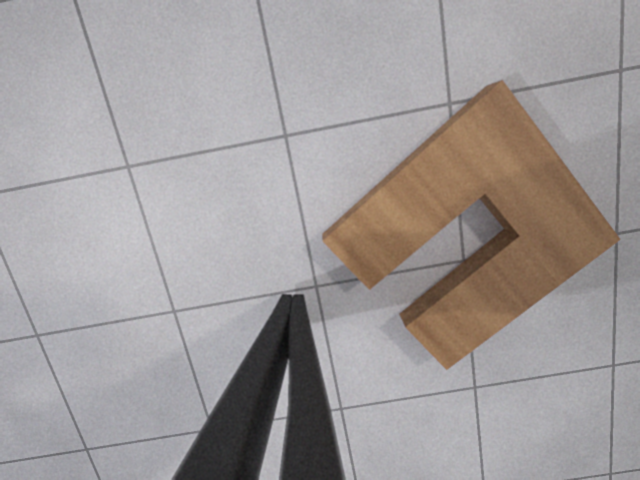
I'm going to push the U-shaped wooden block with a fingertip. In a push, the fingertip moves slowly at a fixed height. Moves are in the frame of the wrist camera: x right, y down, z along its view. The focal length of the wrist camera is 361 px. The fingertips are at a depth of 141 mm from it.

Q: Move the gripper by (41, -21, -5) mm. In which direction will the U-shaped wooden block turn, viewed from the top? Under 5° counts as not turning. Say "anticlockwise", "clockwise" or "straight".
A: straight

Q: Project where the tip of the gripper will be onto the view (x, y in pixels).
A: (400, 262)

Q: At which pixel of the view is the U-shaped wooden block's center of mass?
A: (472, 230)

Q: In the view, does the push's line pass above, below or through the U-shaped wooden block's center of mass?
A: Through it

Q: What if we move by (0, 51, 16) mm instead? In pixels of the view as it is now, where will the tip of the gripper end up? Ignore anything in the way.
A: (295, 423)
